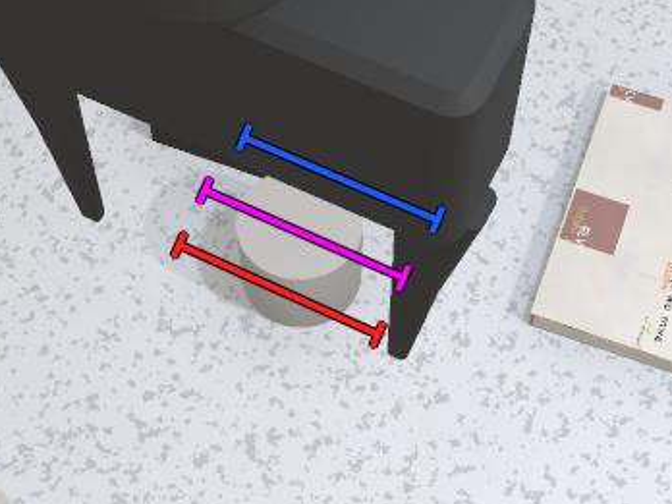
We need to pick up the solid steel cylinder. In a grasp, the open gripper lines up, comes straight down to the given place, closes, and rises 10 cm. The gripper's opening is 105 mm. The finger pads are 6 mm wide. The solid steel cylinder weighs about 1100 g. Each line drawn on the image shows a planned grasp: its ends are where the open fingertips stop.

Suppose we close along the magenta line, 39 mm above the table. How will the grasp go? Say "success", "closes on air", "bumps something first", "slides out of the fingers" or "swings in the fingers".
success
